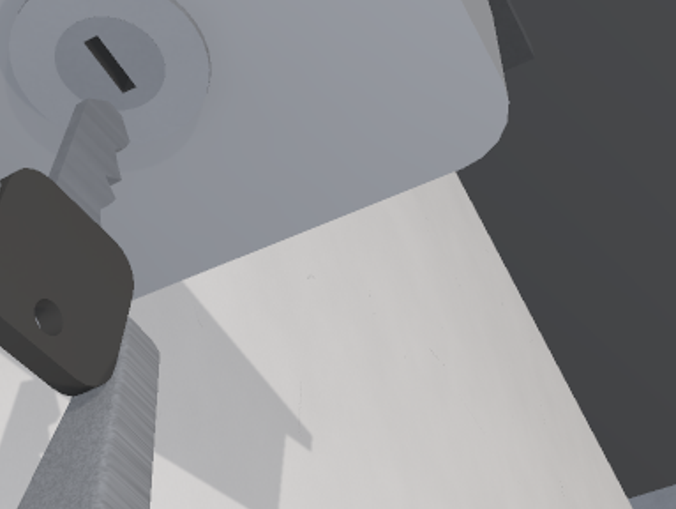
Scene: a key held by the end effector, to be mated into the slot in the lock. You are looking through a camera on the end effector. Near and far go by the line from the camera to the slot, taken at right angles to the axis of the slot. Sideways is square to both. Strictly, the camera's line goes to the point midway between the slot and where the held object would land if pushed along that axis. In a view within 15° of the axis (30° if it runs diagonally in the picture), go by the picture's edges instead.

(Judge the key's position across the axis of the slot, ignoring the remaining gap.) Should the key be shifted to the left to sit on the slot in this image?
Yes
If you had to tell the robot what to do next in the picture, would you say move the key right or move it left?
I'd say move it left.
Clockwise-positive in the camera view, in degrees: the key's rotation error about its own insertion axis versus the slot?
-3.8°
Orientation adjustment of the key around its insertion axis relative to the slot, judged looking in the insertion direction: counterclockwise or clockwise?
clockwise
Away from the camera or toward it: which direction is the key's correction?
Toward the camera.
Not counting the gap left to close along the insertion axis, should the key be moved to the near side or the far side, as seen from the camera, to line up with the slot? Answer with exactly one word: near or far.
near
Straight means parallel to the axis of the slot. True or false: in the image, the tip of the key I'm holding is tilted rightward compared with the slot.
False
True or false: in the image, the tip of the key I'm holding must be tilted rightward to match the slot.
True
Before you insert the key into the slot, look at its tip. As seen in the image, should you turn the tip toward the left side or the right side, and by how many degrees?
The right side, 2.2 degrees
